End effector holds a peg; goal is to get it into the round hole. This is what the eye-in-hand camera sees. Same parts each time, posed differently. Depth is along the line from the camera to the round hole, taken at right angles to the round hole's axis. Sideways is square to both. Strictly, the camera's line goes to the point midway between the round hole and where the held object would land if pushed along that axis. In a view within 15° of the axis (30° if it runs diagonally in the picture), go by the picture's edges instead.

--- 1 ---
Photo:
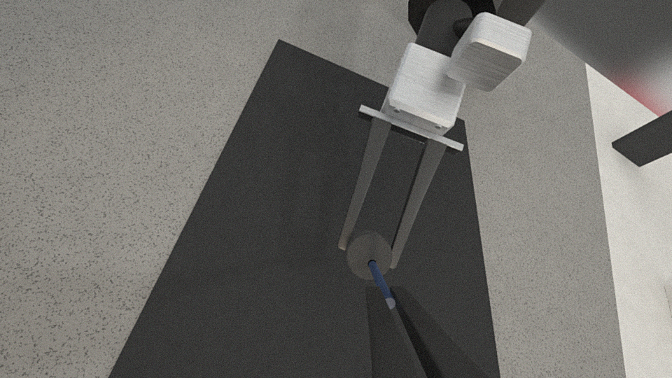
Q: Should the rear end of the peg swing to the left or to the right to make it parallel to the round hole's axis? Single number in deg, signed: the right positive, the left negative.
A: 0.0

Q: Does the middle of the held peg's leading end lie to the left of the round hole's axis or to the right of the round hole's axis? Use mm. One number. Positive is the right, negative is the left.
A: 0

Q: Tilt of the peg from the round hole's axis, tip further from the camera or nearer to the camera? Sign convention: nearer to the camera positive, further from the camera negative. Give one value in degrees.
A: 0.0
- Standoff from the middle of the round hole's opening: 2 mm

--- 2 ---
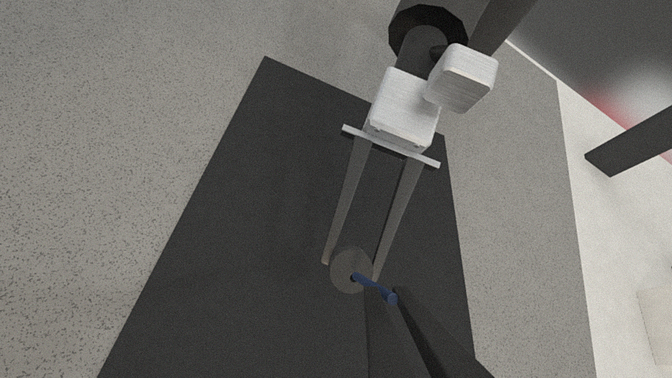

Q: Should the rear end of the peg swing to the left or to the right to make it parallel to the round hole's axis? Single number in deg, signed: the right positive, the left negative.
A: -10.8

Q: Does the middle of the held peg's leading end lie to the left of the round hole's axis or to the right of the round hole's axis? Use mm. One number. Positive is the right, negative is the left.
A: 2

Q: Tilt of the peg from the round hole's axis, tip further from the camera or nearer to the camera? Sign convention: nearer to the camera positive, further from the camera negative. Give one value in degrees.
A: -2.6
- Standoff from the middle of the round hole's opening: 11 mm

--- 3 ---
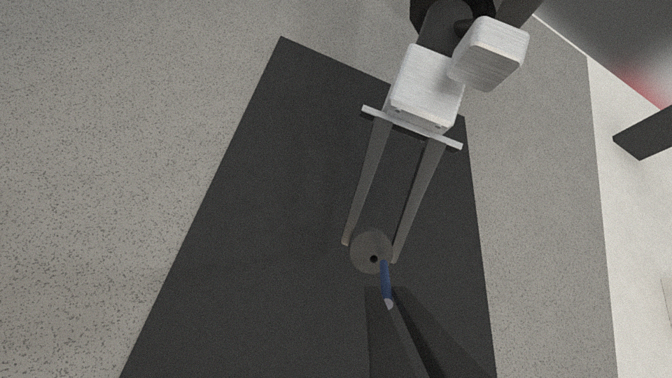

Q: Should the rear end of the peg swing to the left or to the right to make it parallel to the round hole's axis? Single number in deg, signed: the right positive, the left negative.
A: 7.0

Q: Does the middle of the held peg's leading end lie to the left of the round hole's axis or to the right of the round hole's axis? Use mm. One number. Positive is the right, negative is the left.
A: 5
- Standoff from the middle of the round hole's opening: 11 mm

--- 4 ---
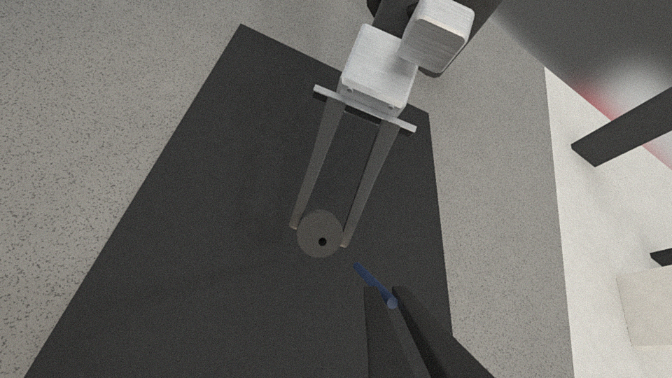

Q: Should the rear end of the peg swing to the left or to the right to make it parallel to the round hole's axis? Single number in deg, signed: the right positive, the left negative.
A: -6.9

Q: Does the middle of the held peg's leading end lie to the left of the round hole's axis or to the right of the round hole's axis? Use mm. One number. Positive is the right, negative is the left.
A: 23

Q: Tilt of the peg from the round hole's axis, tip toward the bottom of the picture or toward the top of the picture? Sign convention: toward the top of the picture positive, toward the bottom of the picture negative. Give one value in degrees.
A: -0.4

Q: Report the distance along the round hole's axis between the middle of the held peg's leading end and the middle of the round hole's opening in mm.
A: Unclear when looking along the axis: about 0 to 17 mm. A look from the side would settle it.

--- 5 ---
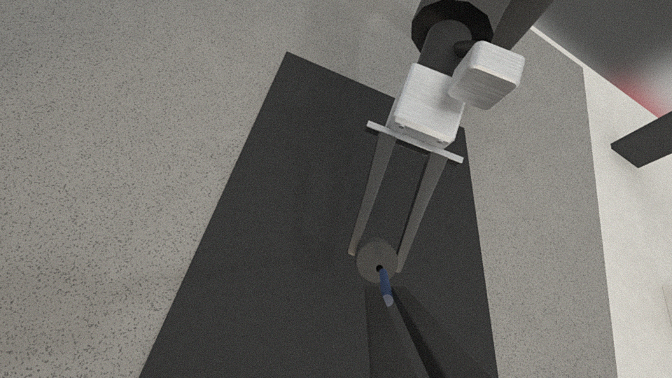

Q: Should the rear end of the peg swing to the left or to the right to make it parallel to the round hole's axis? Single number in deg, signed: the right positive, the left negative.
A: 4.0

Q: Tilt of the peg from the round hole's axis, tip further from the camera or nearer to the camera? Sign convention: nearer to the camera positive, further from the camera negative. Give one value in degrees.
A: -8.6
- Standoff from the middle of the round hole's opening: 21 mm

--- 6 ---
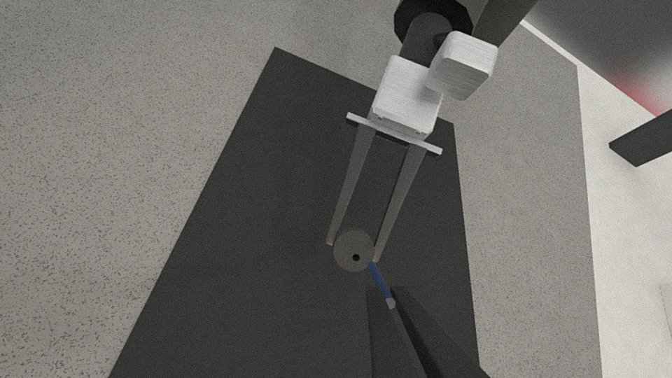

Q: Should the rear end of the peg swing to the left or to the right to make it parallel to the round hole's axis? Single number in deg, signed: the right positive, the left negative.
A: -0.7

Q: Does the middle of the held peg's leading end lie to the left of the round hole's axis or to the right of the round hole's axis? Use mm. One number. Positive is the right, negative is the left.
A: 9

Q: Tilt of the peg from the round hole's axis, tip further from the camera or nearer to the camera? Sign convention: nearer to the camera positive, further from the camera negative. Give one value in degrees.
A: 0.3

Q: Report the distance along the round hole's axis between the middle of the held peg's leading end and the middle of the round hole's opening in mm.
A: Unclear when looking along the axis: about 14 to 37 mm. A look from the side would settle it.

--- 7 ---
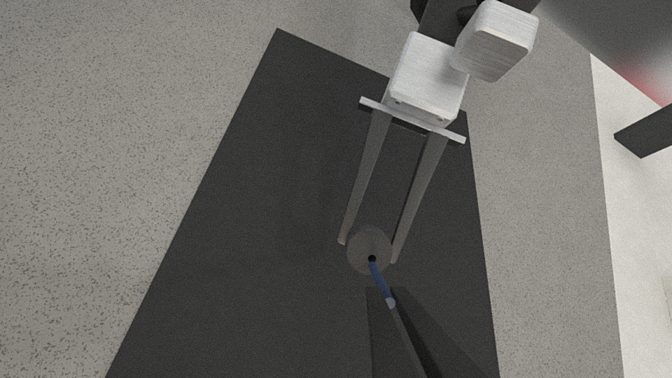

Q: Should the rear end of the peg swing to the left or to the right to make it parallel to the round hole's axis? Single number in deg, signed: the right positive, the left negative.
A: -1.1

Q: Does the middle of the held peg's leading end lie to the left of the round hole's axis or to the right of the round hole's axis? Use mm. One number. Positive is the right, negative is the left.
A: -2

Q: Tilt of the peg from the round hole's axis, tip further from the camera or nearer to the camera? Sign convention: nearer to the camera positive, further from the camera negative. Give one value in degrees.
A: -1.8
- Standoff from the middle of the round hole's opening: 0 mm

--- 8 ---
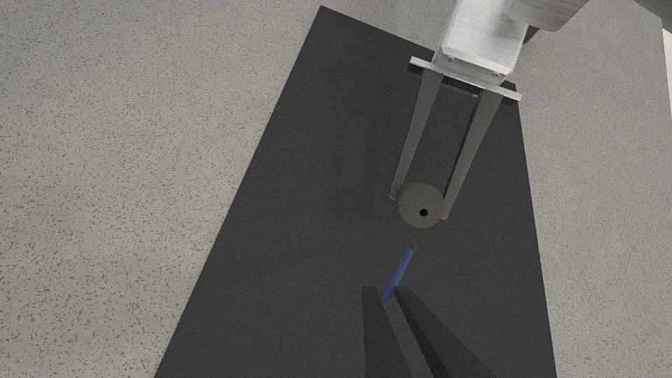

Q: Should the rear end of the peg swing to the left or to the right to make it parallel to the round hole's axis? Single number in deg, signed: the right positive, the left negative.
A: 19.4

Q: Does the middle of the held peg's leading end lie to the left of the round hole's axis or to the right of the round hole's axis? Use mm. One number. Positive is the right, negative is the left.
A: -11

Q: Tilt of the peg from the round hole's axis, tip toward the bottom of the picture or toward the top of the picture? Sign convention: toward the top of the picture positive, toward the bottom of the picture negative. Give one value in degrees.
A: 9.2

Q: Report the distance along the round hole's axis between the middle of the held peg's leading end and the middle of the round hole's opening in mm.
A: Unclear when looking along the axis: about 5 to 26 mm. A look from the side would settle it.
